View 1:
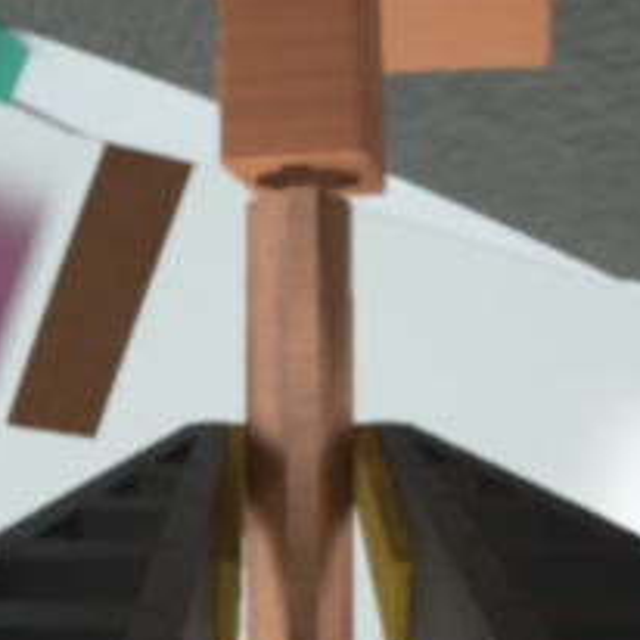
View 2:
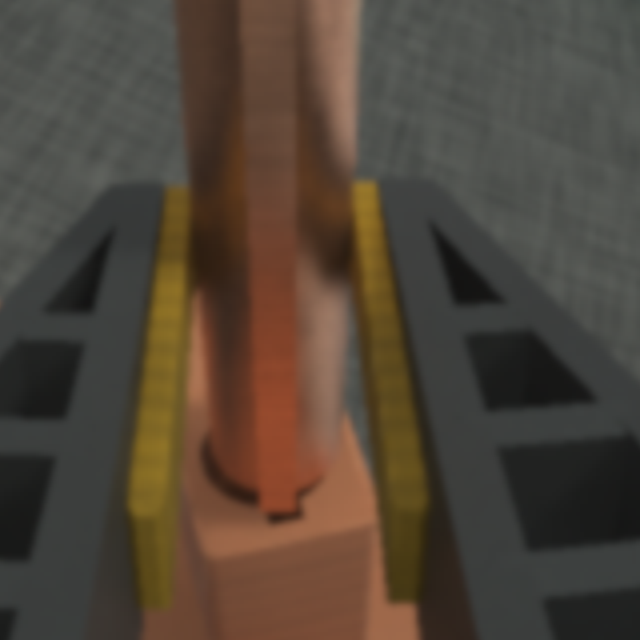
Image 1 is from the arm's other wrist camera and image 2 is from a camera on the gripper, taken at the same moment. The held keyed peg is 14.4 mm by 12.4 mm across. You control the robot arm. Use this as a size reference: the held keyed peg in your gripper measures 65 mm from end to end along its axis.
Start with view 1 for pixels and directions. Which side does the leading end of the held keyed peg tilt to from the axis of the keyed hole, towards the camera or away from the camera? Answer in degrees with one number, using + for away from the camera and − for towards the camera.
+3
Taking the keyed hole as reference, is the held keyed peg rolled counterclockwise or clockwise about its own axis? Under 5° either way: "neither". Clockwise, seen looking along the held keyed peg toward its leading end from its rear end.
Clockwise
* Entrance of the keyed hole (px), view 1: [307, 180]
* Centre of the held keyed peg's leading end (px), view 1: [299, 205]
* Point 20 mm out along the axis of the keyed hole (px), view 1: [310, 349]
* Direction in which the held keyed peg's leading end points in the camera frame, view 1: [0.00, -1.00, 0.02]
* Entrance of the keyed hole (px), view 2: [265, 453]
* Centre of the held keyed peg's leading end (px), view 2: [276, 437]
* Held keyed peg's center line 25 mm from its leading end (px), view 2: [273, 283]
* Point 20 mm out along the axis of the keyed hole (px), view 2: [259, 329]
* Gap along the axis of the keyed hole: 3.0 mm
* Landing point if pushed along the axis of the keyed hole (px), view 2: [277, 454]
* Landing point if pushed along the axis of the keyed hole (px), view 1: [298, 180]
